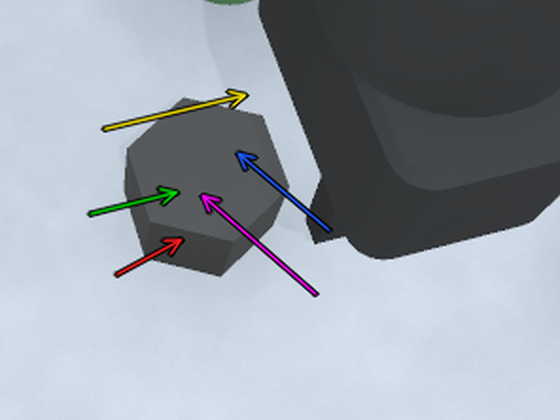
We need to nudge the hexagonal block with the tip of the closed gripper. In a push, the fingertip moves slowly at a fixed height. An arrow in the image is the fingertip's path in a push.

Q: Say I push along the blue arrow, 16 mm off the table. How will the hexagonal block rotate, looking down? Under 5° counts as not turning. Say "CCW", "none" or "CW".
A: CCW
